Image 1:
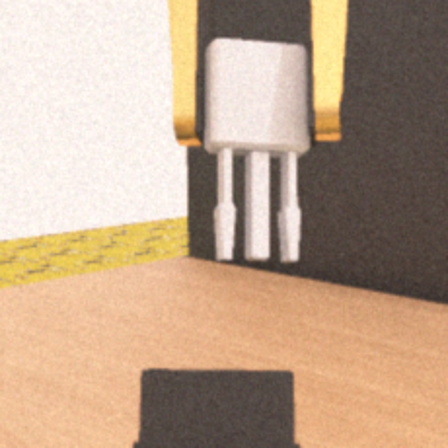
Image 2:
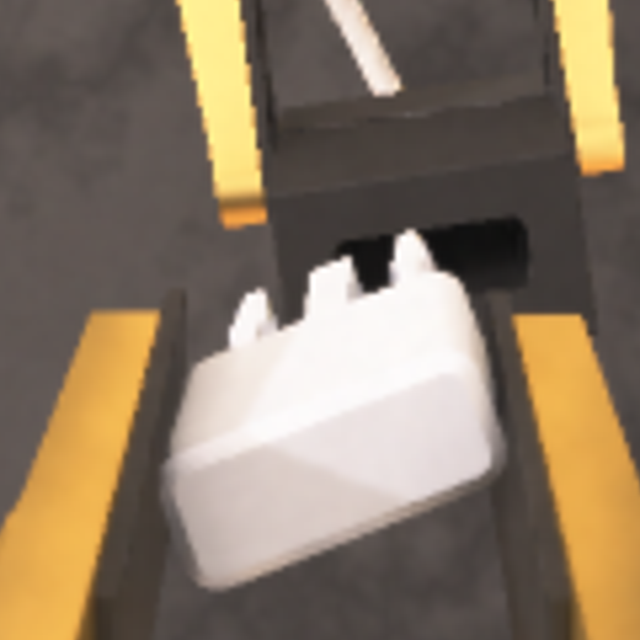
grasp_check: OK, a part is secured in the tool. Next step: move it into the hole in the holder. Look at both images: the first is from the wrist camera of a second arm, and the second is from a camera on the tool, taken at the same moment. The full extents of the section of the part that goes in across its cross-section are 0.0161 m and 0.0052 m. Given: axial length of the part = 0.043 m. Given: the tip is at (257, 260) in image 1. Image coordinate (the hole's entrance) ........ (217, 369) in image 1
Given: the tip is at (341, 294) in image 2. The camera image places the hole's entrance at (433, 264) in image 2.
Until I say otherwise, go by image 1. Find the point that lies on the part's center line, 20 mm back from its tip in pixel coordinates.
(256, 157)
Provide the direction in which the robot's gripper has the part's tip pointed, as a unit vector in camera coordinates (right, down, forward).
[-0.01, 0.98, -0.19]
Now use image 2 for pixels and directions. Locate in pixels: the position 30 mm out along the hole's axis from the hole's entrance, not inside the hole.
(448, 385)
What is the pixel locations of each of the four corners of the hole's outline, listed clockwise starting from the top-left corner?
(331, 243), (524, 214), (535, 286), (341, 315)
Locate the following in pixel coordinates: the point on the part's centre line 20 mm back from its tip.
(338, 365)
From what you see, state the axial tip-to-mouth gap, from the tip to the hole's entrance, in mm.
20.3
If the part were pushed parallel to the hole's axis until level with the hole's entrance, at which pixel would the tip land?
(343, 222)
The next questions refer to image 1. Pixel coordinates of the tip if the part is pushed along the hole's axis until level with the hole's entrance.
(257, 370)
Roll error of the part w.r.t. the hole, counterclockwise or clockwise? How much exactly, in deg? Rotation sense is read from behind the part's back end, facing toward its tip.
12.5 degrees counterclockwise
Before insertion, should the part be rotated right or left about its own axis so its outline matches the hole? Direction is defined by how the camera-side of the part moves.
left
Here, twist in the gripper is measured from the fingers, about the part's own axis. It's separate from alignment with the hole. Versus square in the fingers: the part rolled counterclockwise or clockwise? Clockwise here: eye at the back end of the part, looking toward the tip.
counterclockwise
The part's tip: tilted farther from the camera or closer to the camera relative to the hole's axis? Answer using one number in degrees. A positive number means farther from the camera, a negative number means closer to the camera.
3.8
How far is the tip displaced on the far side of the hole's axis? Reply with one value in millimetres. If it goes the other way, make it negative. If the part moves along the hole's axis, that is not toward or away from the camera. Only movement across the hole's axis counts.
-4.6
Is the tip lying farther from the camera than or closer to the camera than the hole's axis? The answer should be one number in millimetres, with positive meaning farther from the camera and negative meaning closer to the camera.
-4.6
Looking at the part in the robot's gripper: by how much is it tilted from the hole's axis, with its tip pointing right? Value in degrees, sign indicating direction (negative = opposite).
0.1
